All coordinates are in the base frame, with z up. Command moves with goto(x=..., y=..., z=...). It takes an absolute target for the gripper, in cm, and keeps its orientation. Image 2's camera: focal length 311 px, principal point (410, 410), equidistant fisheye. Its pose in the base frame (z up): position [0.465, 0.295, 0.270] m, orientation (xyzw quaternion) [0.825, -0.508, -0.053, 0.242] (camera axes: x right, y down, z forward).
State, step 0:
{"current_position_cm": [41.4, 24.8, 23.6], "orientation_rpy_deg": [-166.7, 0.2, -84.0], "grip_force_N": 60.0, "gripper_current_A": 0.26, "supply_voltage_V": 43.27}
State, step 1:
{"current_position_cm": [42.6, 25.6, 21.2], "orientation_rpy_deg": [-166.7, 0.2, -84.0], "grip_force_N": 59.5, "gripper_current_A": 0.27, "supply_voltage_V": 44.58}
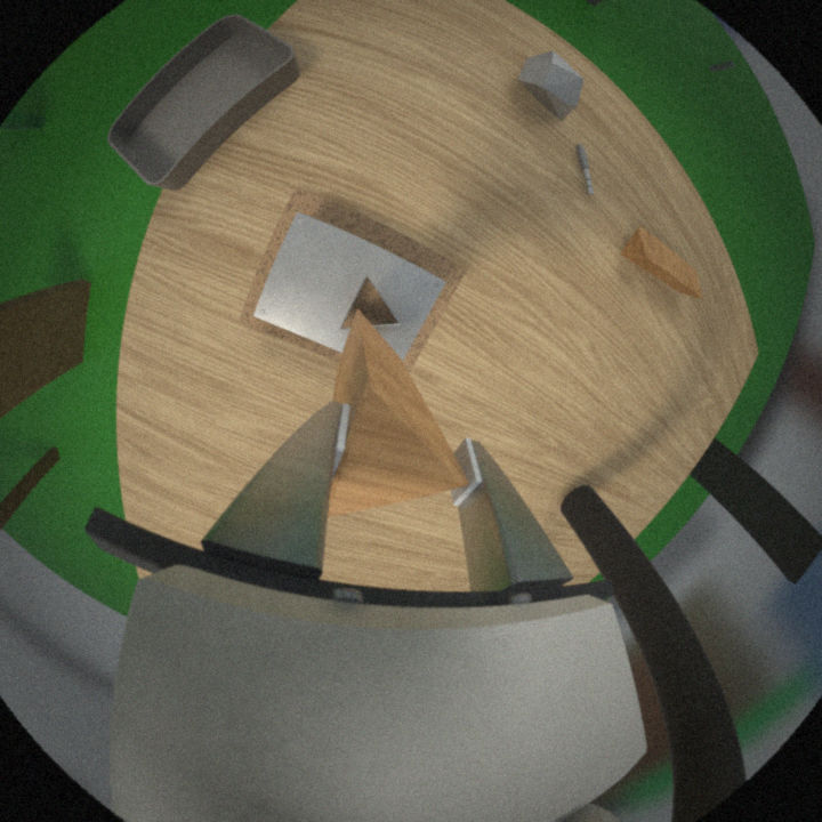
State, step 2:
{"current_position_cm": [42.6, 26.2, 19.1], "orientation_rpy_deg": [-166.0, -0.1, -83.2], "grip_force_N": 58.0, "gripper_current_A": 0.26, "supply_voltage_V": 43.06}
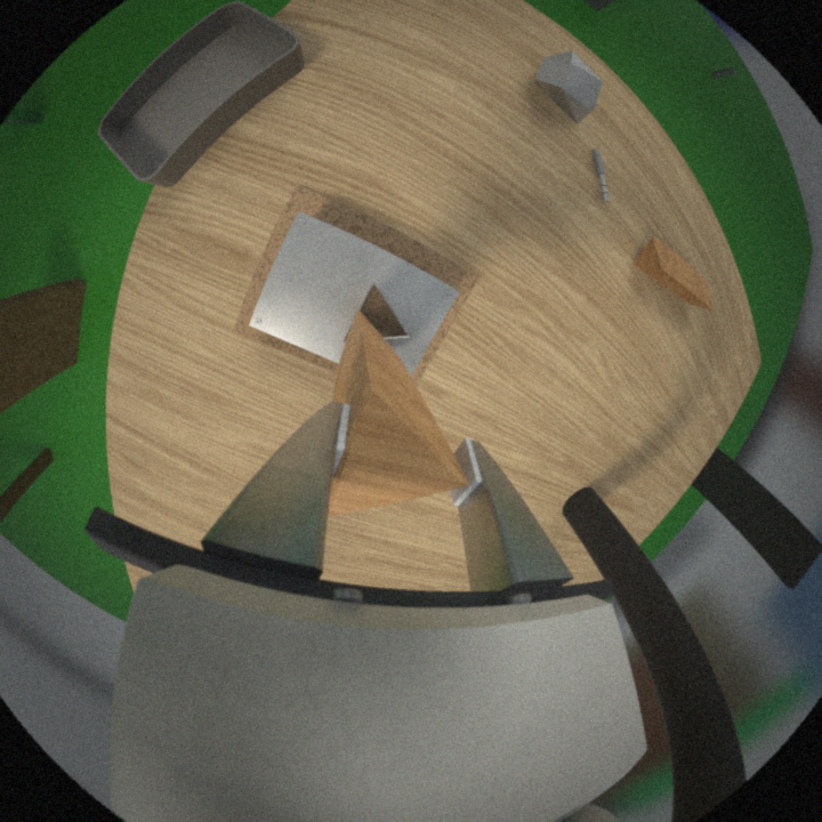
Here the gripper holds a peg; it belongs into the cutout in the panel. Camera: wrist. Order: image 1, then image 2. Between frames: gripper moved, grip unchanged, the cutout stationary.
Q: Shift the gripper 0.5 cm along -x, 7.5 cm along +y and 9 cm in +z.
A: goto(x=42.1, y=33.7, z=28.1)

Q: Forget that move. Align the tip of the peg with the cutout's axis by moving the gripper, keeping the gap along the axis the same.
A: goto(x=44.3, y=26.2, z=19.1)
